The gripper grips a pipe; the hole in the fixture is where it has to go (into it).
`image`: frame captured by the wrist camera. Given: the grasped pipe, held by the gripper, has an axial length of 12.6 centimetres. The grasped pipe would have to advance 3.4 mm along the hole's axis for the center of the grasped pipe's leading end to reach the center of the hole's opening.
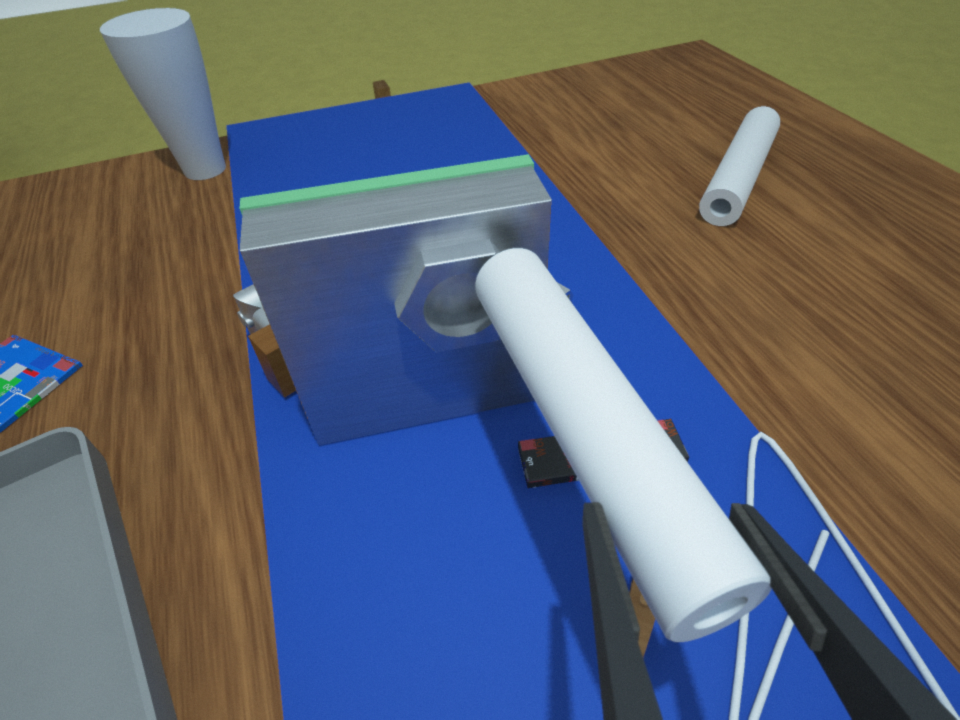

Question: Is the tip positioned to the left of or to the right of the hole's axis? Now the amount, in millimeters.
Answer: 19 mm right
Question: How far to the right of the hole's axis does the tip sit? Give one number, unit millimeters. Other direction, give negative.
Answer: 19
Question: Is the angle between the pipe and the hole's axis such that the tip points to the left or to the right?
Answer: left
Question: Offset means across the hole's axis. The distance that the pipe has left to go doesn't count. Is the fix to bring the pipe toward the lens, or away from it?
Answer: Away from the lens, 7 mm.
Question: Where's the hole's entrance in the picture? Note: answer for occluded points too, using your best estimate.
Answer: (464, 306)
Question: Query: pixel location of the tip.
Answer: (509, 279)
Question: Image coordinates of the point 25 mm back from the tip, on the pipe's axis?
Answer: (536, 322)
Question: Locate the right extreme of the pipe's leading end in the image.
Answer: (541, 264)
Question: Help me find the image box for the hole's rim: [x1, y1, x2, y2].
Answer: [423, 273, 503, 336]
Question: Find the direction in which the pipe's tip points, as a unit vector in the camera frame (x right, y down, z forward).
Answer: [-0.32, -0.66, 0.68]
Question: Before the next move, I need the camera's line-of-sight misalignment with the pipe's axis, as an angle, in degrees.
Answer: 42
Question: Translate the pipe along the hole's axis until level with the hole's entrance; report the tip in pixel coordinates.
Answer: (506, 273)
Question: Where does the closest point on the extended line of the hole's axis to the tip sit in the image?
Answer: (466, 312)
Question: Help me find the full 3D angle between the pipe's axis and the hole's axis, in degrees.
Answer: 6
